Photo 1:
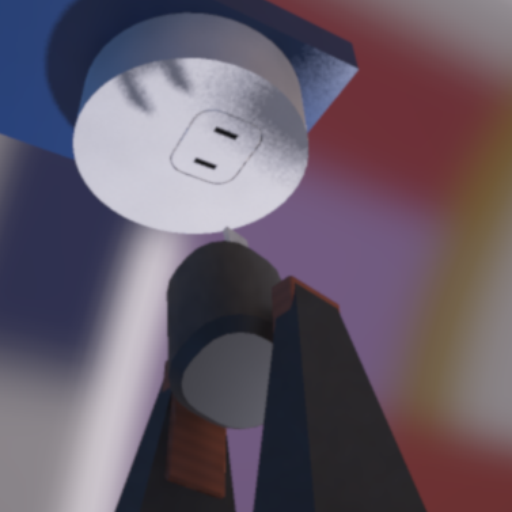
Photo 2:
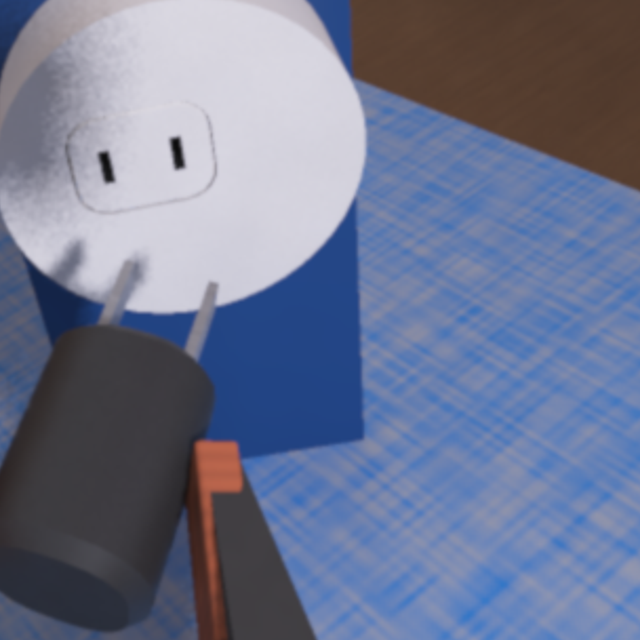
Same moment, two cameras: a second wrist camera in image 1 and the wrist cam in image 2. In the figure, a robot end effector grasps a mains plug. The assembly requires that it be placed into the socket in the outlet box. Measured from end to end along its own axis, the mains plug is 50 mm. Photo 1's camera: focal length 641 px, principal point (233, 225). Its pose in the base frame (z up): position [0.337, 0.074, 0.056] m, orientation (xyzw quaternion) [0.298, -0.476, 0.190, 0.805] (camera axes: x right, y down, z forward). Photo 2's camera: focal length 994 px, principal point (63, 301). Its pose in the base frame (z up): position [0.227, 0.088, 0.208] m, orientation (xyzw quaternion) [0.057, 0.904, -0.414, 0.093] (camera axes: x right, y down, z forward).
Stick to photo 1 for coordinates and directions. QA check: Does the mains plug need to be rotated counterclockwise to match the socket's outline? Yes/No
Yes

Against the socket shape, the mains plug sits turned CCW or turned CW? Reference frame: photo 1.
CW

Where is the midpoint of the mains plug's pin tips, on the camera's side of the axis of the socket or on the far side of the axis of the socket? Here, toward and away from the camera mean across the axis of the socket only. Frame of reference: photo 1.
far side

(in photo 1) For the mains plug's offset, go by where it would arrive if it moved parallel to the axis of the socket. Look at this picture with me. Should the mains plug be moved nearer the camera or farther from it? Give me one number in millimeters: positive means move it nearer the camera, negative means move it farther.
+1.9 mm

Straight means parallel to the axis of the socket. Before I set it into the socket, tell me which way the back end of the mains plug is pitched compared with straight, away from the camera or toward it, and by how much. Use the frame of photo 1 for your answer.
Toward the camera by 24.2°

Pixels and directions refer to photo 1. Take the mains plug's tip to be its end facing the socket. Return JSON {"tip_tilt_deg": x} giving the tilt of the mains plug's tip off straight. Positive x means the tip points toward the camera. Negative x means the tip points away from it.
{"tip_tilt_deg": -24.2}

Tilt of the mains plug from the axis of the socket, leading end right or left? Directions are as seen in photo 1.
left

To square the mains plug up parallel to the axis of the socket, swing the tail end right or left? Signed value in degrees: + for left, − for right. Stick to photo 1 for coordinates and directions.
4.5
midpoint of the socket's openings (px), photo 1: (215, 148)
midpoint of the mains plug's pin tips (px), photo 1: (218, 253)
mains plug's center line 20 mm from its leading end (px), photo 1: (225, 294)
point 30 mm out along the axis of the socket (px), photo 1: (215, 230)
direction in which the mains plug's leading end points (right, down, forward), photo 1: [-0.10, -0.41, 0.90]
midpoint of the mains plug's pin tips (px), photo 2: (170, 282)
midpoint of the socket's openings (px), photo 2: (141, 160)
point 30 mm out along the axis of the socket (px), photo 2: (158, 266)
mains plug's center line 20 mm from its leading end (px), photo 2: (129, 391)
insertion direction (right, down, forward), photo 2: [-0.03, -0.65, 0.76]
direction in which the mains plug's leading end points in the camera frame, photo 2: [0.34, -0.75, 0.56]
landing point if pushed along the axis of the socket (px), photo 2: (148, 152)
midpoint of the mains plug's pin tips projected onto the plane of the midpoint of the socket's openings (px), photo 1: (217, 154)

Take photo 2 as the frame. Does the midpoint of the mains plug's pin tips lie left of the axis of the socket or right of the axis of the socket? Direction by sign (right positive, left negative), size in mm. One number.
1.4

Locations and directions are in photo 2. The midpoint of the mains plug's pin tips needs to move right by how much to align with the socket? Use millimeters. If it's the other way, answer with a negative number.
-1.4

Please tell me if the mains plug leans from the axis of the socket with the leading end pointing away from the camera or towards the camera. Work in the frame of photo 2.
towards

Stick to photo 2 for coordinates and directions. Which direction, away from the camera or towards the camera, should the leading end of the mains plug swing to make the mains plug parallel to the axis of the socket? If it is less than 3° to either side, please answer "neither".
away
